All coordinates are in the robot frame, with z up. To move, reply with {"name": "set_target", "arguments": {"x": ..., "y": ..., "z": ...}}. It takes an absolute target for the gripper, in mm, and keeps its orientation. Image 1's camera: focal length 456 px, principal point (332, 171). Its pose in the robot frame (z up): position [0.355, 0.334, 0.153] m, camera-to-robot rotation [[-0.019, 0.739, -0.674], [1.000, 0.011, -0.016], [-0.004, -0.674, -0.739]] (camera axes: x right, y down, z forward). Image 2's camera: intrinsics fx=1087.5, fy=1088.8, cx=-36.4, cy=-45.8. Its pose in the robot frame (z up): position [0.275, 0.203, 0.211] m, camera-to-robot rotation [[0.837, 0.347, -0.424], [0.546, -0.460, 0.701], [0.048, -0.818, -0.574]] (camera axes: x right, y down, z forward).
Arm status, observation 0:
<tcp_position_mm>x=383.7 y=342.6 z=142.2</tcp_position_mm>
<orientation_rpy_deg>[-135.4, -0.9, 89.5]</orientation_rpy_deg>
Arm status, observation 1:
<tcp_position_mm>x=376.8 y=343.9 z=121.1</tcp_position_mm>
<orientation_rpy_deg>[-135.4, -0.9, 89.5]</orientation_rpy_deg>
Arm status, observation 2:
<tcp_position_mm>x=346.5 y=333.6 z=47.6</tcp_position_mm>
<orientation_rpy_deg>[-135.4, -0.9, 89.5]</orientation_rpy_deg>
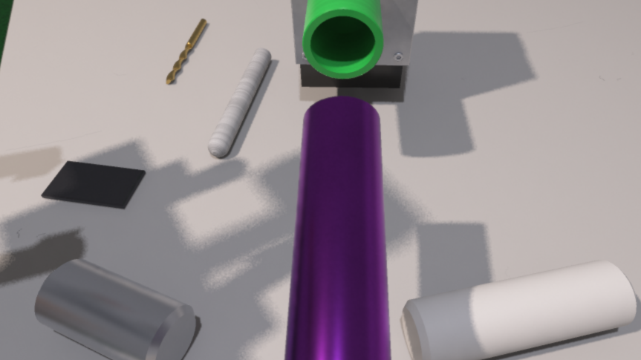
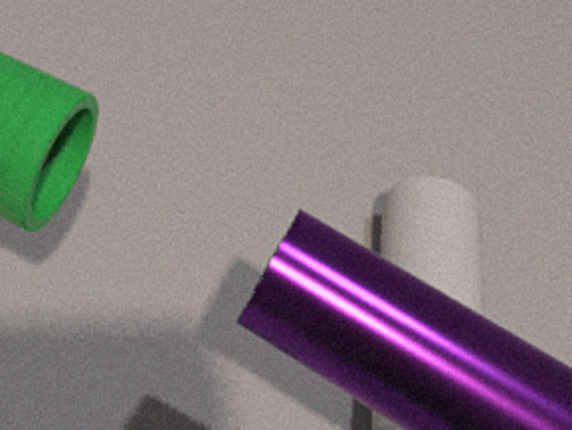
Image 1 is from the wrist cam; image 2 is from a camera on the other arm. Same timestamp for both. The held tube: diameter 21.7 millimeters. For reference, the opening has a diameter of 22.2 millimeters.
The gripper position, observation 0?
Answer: x=383.7 y=342.6 z=142.2

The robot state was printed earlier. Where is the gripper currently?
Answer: x=346.5 y=333.6 z=47.6
